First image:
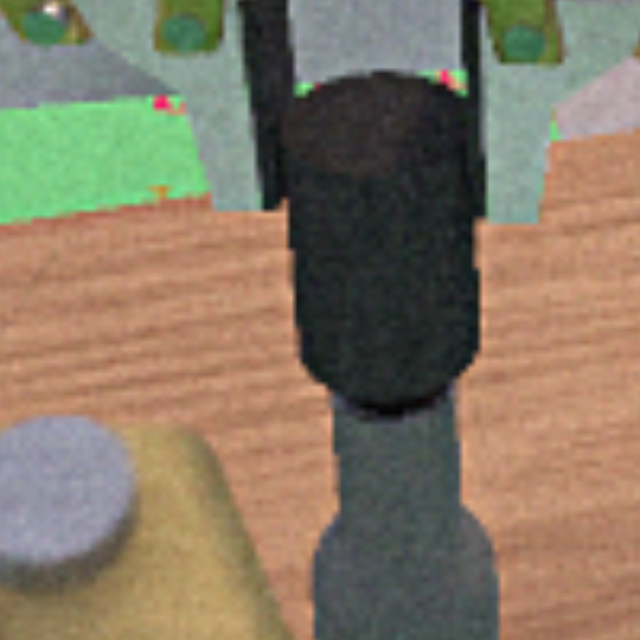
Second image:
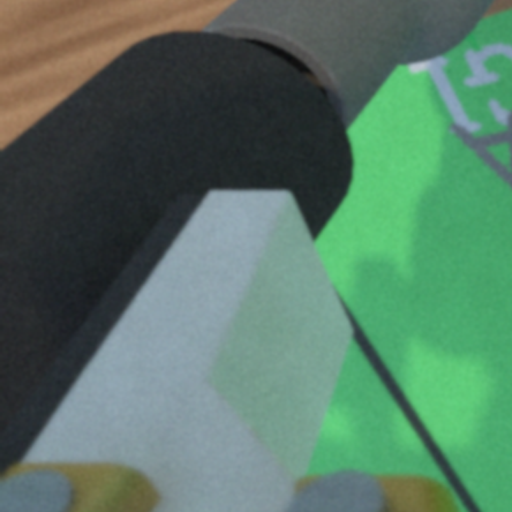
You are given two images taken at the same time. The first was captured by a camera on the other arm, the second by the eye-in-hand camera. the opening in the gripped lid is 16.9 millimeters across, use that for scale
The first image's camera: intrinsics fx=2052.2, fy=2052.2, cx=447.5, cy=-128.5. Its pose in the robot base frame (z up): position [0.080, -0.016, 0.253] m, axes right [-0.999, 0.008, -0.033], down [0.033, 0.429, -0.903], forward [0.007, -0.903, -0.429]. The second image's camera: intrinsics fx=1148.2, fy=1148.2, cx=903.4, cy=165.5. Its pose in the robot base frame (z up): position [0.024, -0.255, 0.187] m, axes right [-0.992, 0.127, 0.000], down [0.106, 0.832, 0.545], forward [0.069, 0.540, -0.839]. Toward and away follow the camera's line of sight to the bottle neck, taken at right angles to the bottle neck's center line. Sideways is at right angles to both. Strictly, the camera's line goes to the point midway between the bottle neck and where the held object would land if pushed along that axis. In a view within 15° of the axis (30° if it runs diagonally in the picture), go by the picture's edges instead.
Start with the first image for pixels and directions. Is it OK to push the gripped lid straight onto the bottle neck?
Yes. It's lined up and straight, so push it straight on.
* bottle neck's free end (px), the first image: (393, 380)
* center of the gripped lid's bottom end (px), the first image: (389, 343)
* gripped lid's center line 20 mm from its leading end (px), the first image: (381, 200)
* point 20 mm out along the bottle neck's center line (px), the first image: (385, 241)
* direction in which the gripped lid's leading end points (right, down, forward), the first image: [0.03, 0.90, 0.43]
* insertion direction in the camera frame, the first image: [0.03, 0.90, 0.43]
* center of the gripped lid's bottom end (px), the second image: (230, 137)
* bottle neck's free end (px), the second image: (261, 97)
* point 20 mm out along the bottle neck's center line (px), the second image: (141, 224)
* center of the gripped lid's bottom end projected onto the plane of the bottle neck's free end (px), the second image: (262, 103)
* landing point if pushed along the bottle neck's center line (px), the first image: (391, 384)
